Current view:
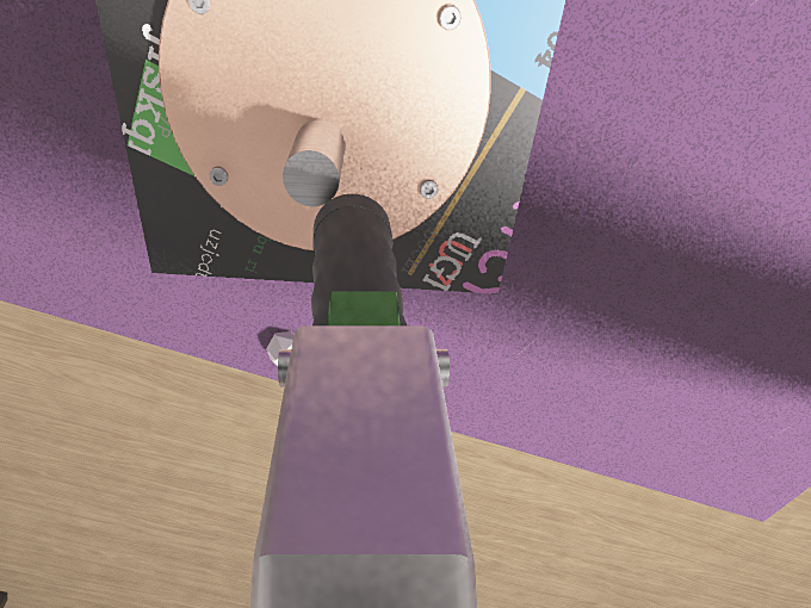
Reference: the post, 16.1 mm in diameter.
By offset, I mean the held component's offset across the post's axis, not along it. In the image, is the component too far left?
No
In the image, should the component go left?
Yes
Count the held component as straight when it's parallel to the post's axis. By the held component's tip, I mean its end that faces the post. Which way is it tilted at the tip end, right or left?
left
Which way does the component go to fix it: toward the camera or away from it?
Toward the camera, 9.2 mm.
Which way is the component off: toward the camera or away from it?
Away from the camera, 9.2 mm.
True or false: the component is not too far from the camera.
False
